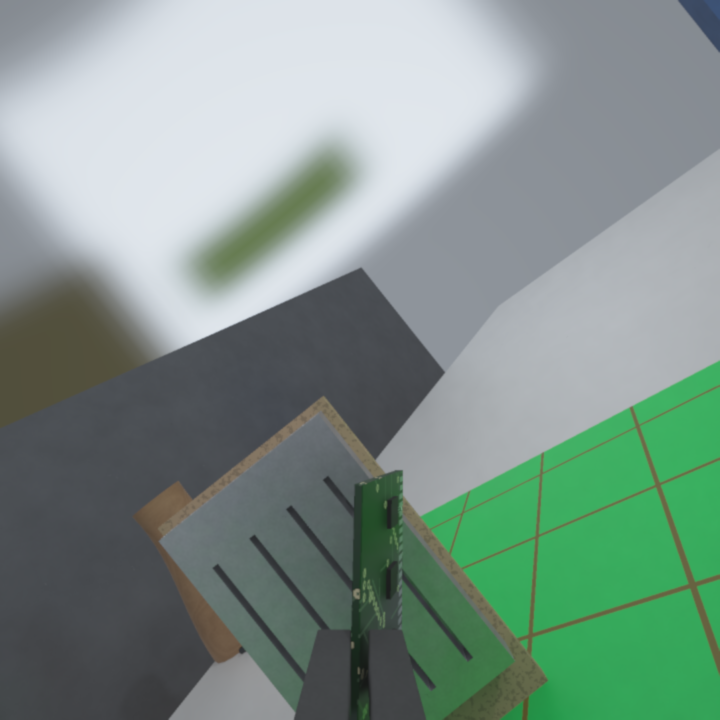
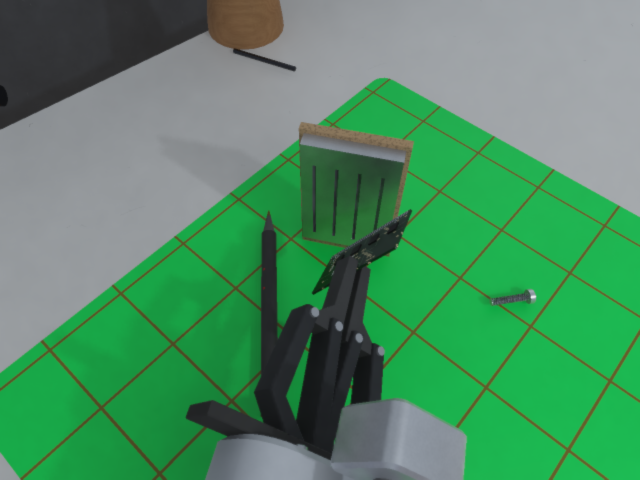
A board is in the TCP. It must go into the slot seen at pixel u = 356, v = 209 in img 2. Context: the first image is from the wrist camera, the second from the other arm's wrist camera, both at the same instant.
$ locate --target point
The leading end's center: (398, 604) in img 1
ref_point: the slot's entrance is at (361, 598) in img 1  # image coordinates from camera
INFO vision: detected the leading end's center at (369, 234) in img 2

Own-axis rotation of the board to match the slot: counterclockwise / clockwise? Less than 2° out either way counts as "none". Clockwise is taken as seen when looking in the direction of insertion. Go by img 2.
counterclockwise

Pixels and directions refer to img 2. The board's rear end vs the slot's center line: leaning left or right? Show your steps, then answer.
Leading end at (369, 234)
20 mm back along its center line: (359, 255)
If it were straight, that would be at (363, 263)
The difference has a component of 5.5 px left
At about 1.82 px/mm, that's 5.5 / 1.82 = 3.0 mm
Its rear end leans asin(3.0 / 20) = 9° that way, so its leading end points right
Answer: left

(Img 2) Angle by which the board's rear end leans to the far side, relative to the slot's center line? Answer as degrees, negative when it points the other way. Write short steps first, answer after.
Leading end at (369, 234)
20 mm back along its center line: (359, 255)
If it were straight, that would be at (363, 263)
The difference has a component of 5.6 px to the near side
At about 0.97 px/mm, that's 5.6 / 0.97 = 5.8 mm
Its rear end leans asin(5.8 / 20) = 17° that way, so its leading end points to the far side
Answer: -17
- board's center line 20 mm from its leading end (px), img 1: (377, 639)
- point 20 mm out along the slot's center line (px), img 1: (361, 642)
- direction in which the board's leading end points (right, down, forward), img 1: [0.29, 0.15, 0.95]
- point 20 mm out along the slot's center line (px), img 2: (349, 236)
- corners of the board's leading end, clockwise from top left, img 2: (333, 255), (409, 209), (410, 211), (334, 257)
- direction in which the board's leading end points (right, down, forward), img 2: [0.35, -0.57, 0.75]
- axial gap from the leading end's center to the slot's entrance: 15.7 mm
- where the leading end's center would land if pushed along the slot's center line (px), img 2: (374, 213)
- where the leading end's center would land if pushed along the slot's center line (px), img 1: (394, 574)
